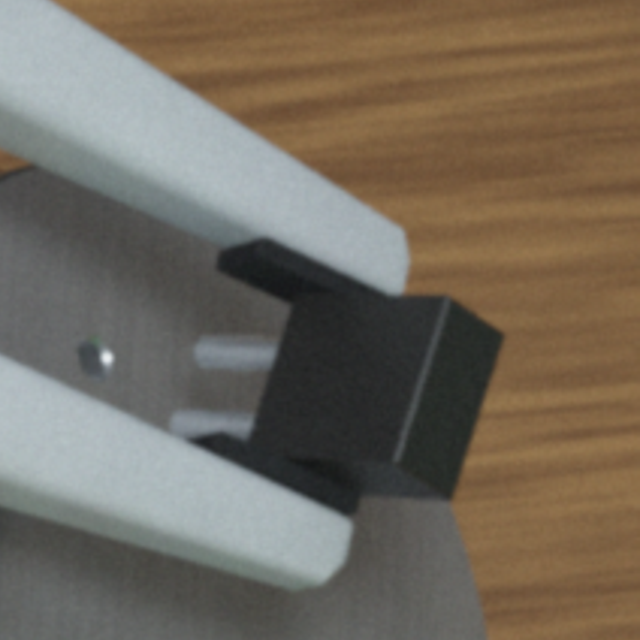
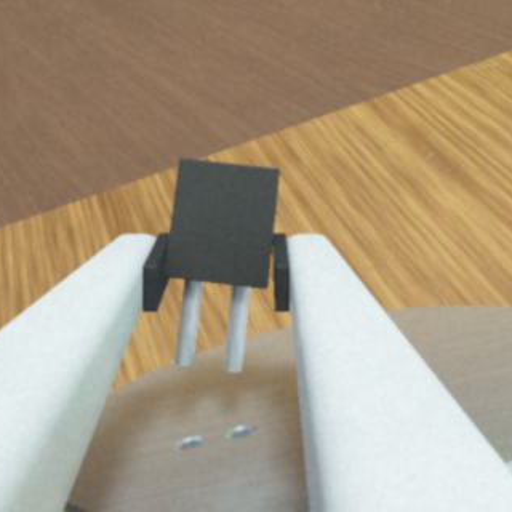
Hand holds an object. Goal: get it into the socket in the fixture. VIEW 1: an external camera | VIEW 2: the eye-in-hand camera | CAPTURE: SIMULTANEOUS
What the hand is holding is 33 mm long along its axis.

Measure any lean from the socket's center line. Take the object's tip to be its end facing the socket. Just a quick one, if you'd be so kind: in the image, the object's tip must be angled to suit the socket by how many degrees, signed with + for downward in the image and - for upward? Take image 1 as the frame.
+15°
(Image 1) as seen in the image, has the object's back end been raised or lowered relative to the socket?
it's been lowered.
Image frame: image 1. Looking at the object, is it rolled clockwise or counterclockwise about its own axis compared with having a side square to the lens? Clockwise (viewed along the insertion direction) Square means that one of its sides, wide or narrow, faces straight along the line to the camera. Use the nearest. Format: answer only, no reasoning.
Clockwise
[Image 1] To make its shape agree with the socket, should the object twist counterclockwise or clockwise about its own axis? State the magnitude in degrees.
Counterclockwise, 2°
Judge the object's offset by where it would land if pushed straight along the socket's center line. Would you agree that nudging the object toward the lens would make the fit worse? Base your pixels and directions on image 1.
No
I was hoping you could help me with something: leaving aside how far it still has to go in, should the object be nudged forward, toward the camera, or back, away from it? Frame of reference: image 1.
forward
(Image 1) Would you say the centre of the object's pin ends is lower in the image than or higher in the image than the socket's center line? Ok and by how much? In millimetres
Lower, 2.6 mm
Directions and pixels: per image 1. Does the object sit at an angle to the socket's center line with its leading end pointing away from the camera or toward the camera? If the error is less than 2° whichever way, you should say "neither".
Away
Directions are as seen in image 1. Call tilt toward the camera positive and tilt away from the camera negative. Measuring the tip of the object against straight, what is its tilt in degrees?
-9°
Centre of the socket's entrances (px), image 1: x=92, y=394
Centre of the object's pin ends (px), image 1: x=193, y=389
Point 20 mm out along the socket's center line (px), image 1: x=249, y=342
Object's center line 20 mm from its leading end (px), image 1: x=347, y=394
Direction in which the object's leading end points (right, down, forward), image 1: [-0.58, -0.04, 0.81]
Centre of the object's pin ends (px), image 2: x=207, y=366
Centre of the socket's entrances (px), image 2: x=215, y=437
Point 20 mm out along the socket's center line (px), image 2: x=193, y=302
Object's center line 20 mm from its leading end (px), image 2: x=222, y=239
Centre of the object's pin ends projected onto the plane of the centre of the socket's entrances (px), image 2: x=217, y=426
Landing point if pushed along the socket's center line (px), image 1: x=123, y=412
